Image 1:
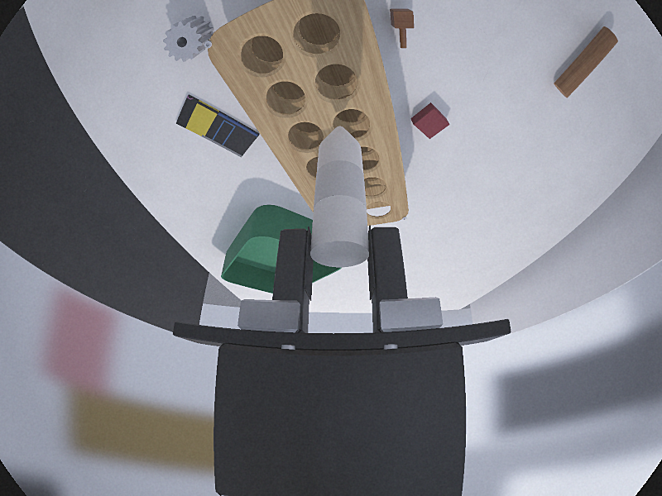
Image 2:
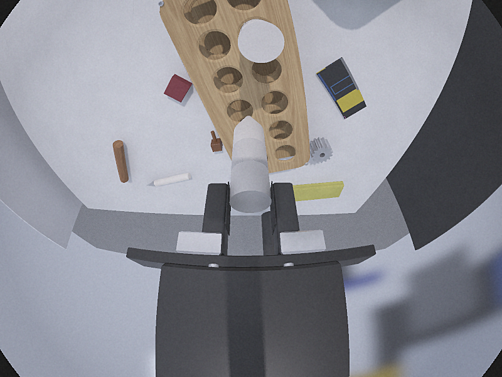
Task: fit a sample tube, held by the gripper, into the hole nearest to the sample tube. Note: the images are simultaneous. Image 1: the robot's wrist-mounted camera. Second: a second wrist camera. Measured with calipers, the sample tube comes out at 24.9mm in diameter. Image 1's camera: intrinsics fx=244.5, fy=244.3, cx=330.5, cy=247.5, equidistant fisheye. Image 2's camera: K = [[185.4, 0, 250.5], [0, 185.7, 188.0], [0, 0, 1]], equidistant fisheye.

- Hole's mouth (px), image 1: [351, 125]
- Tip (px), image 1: [339, 130]
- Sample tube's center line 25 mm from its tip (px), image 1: [339, 153]
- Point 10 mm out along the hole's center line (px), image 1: [352, 133]
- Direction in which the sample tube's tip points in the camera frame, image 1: [0.02, -0.88, 0.47]
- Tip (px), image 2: [248, 118]
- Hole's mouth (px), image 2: [240, 111]
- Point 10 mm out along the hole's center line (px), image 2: [239, 117]
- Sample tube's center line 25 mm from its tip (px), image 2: [248, 134]
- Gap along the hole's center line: 8.9 mm
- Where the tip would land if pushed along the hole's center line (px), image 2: [248, 113]
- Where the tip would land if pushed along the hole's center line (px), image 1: [339, 122]
